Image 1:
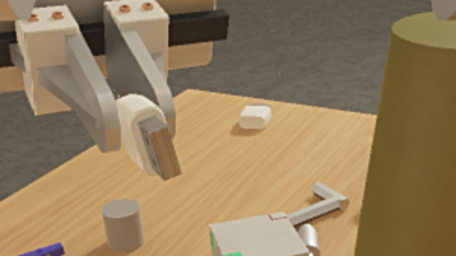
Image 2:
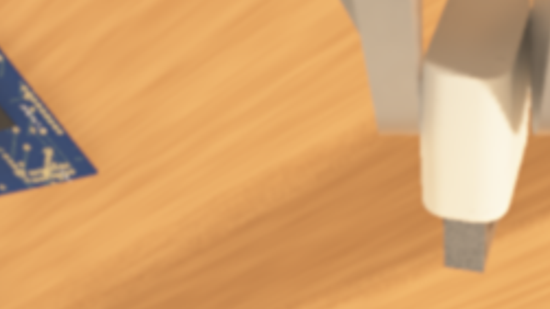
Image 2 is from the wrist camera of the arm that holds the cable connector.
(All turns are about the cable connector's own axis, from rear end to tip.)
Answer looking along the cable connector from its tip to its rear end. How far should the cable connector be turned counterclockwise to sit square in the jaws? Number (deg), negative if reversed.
-12
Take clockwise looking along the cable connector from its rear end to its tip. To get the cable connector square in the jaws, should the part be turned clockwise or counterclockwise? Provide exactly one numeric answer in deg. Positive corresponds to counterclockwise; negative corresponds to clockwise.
12
